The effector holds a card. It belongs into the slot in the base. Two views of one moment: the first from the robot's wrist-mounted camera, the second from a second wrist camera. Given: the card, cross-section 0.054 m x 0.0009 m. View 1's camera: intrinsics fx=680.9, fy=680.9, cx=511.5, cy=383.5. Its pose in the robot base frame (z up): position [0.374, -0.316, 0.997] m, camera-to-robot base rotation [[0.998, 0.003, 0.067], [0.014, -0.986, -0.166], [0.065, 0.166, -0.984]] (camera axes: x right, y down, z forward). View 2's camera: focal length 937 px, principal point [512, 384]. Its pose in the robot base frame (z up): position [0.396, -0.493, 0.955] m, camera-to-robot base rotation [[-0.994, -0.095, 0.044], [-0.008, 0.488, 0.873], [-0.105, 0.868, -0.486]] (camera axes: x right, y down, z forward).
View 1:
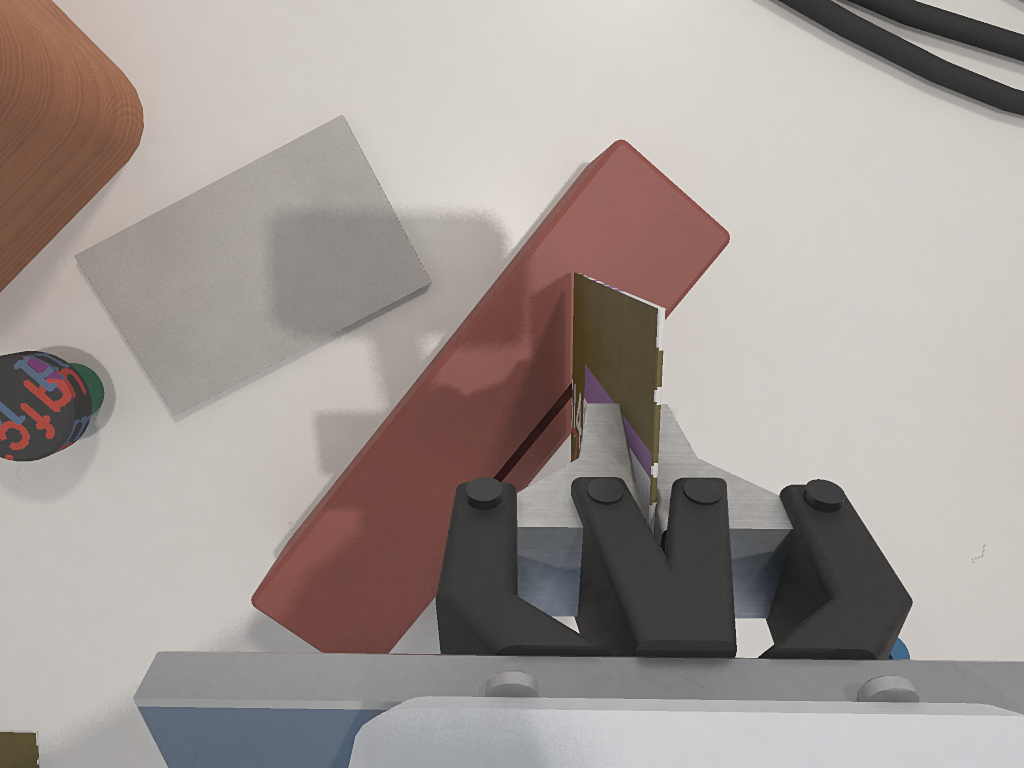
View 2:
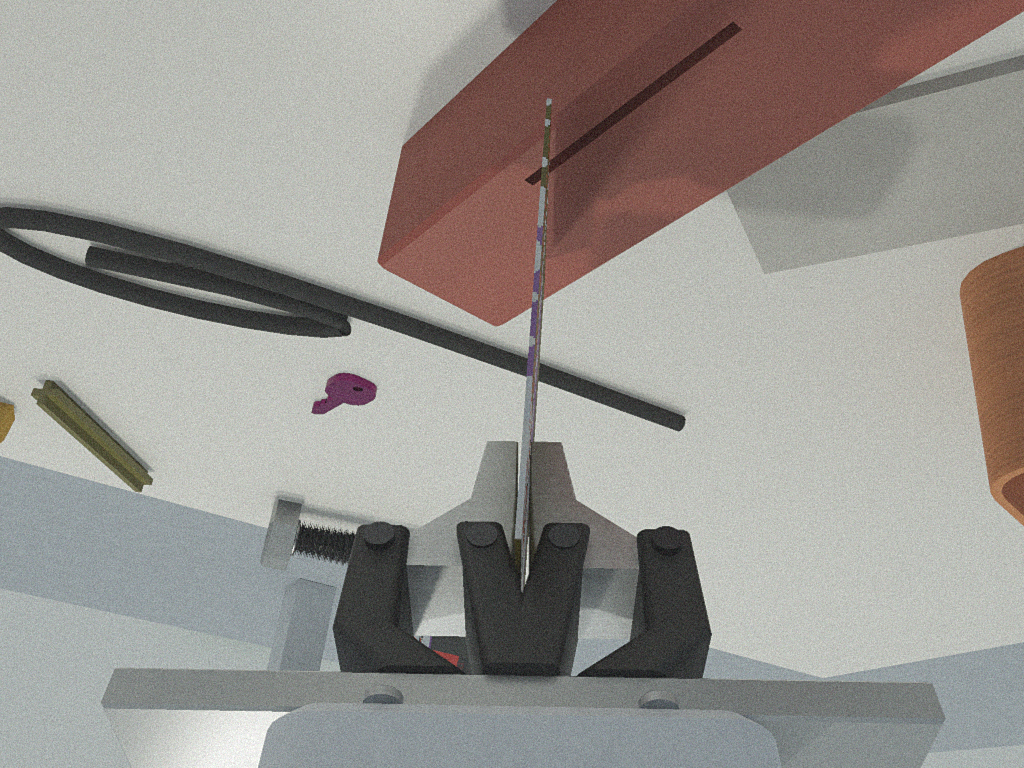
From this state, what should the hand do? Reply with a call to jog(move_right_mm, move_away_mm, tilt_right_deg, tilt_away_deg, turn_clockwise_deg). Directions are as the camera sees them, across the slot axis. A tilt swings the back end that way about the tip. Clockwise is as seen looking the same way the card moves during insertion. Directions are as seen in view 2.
jog(13.3, -20.5, -2, 3, 39)
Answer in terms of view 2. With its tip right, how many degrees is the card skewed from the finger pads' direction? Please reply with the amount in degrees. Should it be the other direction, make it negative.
2.9
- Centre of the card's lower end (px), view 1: [573, 380]
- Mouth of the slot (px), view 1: [519, 453]
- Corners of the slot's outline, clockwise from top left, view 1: [582, 369], [589, 375], [457, 535], [450, 530]
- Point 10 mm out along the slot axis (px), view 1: [522, 464]
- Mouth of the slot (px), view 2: [621, 113]
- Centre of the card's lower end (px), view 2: [545, 201]
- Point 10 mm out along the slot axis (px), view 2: [618, 152]
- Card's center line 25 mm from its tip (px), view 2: [539, 297]
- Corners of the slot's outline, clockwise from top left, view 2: [524, 180], [733, 21], [742, 29], [532, 185]
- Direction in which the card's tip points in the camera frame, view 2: [0.07, -0.85, 0.53]
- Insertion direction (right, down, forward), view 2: [0.10, -0.87, 0.49]
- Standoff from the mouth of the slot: 5.5 mm
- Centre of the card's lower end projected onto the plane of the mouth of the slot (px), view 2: [548, 180]
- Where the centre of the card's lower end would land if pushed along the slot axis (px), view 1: [570, 376]
